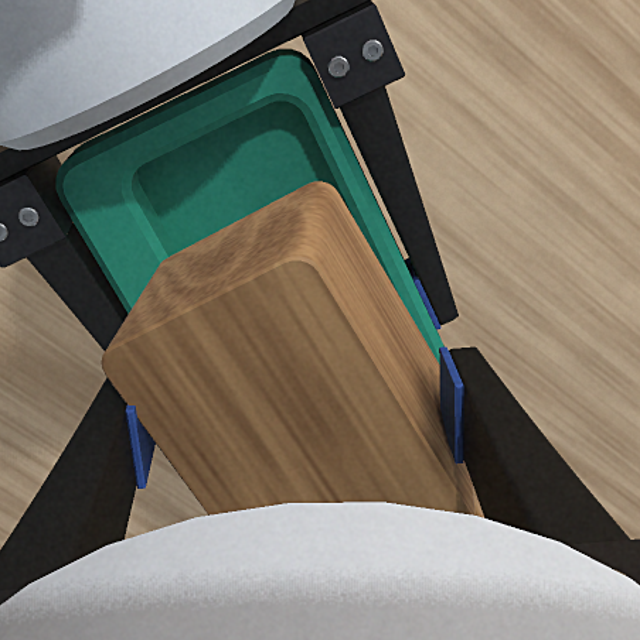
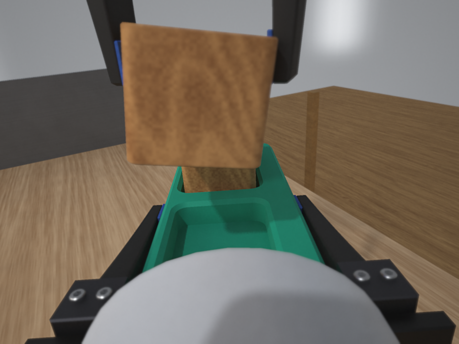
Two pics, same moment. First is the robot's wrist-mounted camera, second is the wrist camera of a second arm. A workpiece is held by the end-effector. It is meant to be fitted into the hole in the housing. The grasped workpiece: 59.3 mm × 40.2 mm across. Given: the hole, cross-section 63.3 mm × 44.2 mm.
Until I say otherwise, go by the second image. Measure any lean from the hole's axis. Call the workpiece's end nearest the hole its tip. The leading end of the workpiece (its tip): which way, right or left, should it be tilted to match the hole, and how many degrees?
Right, 9°
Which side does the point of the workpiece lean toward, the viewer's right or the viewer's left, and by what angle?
The viewer's left, 9°
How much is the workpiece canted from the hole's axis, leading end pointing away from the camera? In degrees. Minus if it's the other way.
1
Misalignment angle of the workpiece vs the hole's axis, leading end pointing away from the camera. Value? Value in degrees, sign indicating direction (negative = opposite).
1
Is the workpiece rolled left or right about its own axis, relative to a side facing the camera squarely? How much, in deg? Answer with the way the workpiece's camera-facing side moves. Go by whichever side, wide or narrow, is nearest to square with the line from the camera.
1° right
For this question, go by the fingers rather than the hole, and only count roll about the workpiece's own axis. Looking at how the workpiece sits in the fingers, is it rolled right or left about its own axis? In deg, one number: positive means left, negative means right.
-27
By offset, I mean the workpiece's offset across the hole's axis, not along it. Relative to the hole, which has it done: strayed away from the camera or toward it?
away
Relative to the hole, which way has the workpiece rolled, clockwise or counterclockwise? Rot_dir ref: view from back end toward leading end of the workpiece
Counterclockwise
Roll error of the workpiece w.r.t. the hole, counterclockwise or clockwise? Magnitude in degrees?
5° counterclockwise
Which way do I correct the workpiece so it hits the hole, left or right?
right
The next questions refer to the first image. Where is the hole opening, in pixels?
(267, 253)
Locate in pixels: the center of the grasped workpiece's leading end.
(313, 344)
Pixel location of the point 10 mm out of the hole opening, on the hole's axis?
(267, 267)
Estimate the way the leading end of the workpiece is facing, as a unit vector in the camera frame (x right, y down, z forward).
[0.10, -0.41, 0.91]
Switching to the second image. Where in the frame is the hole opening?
(219, 239)
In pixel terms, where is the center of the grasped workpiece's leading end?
(194, 136)
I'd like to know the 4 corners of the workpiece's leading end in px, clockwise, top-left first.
(151, 115), (236, 120), (260, 169), (126, 164)
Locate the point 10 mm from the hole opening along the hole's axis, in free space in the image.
(217, 218)
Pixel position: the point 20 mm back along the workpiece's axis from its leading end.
(197, 82)
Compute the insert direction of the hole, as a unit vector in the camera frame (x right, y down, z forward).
[0.06, 0.91, 0.40]
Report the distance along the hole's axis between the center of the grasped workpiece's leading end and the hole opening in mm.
41 mm
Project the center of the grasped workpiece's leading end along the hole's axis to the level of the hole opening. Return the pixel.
(205, 228)
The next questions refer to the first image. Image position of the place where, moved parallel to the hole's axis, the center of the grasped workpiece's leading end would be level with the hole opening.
(306, 272)
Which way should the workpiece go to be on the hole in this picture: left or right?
left
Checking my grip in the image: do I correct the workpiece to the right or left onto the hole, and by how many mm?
Left, 9 mm
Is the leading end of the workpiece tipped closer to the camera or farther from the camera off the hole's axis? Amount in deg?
3° closer
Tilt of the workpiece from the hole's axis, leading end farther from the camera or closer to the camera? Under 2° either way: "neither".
Closer
